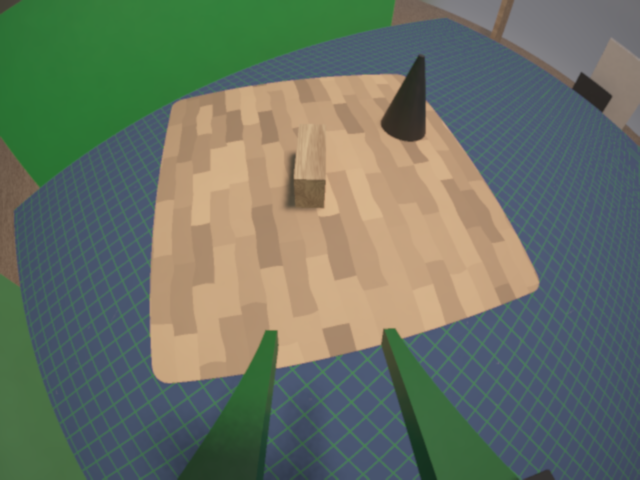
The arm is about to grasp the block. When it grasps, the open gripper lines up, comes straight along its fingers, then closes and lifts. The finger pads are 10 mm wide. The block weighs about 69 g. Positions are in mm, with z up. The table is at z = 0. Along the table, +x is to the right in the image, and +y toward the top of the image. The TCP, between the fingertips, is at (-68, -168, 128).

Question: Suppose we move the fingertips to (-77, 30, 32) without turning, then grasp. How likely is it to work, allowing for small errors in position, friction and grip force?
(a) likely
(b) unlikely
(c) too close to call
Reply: a

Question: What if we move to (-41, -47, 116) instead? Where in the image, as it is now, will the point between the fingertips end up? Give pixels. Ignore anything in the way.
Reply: (367, 158)

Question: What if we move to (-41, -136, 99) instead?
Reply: (374, 293)
